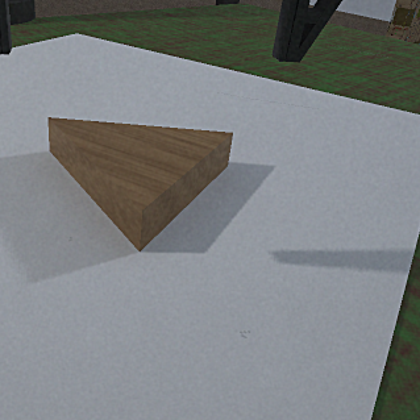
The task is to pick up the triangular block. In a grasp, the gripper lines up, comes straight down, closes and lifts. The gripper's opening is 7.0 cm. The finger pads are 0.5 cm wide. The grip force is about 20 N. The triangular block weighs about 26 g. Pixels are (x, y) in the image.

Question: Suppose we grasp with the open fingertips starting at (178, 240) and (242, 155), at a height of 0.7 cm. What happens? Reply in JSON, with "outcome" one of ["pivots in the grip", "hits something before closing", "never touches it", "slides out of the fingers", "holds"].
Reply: {"outcome": "never touches it"}
